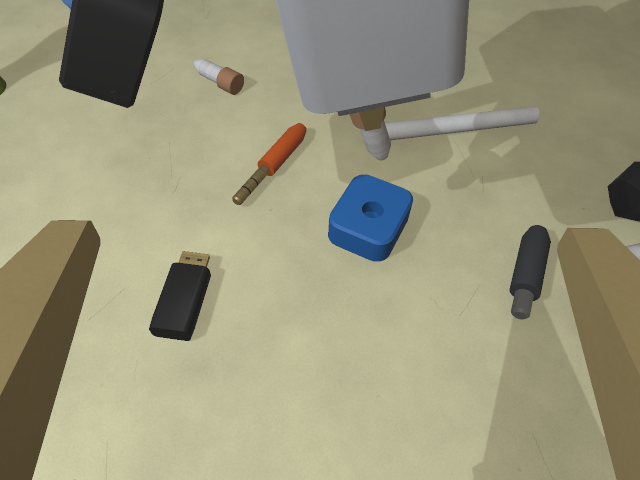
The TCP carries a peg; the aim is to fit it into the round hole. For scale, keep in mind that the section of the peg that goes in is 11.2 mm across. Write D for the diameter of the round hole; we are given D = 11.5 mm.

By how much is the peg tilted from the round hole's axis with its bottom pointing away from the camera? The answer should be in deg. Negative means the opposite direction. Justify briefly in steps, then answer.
Bottom at [382, 155]
10 mm back along its center line: [377, 141]
If it were straight, that would be at [384, 139]
The difference has a component of 1.7 px nearer to the camera
At about 1.53 px/mm, that's 1.7 / 1.53 = 1.1 mm
Its top leans asin(1.1 / 10) = 6° that way, so its bottom points further from the camera
So: 6
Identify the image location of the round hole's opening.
[372, 209]
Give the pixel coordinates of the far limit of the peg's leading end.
[382, 150]
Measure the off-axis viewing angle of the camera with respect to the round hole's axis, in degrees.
40°
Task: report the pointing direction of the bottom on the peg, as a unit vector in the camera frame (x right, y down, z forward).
[0.31, 0.52, 0.79]
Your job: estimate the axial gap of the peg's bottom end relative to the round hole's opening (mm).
39.3 mm
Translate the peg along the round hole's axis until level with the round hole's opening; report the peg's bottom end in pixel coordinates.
[372, 209]
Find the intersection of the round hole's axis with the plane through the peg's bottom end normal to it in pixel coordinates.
[382, 155]
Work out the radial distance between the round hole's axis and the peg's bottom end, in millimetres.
0.1 mm
